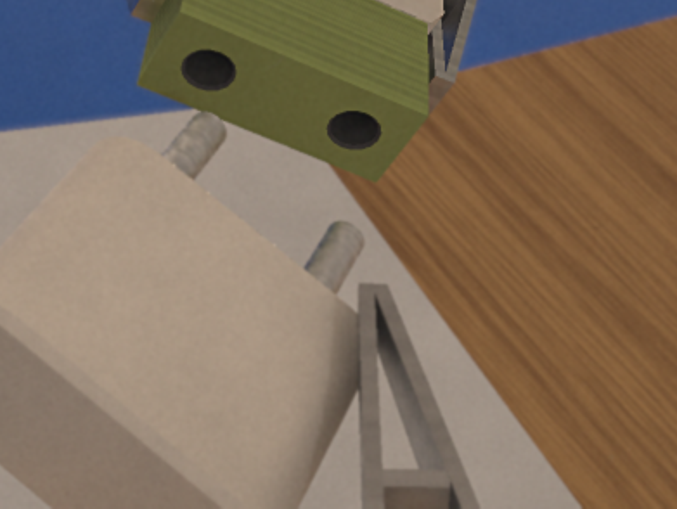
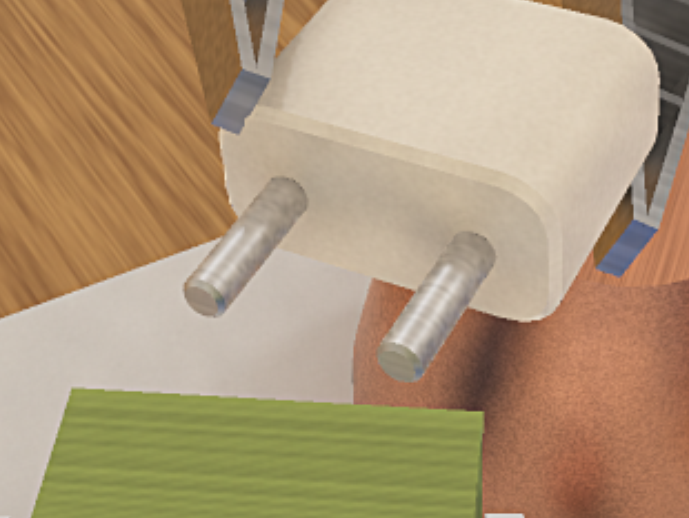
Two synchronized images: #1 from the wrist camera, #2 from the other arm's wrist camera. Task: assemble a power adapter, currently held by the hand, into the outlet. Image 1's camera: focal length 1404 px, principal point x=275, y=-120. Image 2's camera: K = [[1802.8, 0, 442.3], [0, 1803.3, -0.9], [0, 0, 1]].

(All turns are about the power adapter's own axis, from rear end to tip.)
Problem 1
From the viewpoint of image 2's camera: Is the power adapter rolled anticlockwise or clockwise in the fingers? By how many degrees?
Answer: Anticlockwise, 31°

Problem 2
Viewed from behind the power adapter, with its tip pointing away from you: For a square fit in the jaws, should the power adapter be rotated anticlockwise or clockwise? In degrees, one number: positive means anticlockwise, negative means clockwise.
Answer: 31

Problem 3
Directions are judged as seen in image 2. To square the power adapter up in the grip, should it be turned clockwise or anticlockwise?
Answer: Clockwise

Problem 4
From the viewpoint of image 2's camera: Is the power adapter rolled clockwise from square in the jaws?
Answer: No
